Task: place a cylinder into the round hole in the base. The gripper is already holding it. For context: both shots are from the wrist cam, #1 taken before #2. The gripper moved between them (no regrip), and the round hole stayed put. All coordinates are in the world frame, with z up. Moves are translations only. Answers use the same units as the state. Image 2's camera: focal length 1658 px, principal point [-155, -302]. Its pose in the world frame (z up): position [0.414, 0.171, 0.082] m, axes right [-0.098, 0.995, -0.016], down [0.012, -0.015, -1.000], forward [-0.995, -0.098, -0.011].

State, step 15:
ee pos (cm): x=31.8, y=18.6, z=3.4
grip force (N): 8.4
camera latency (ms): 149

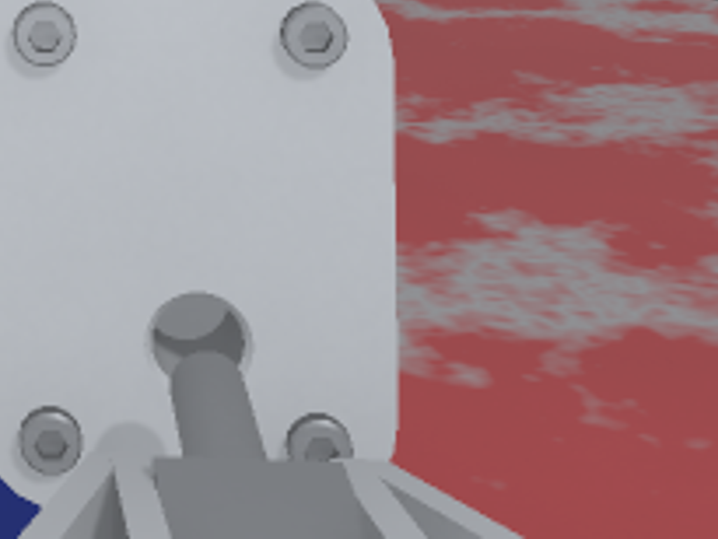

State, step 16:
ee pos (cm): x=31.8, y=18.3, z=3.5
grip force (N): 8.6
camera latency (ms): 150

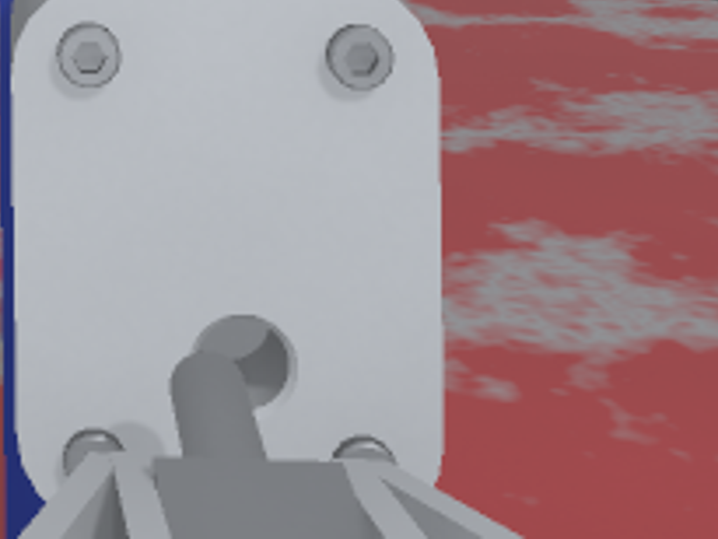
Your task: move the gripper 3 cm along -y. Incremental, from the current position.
x=0.0, y=-3.0, z=0.0
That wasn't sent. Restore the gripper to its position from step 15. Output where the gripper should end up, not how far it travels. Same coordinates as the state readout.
x=31.8, y=18.6, z=3.4
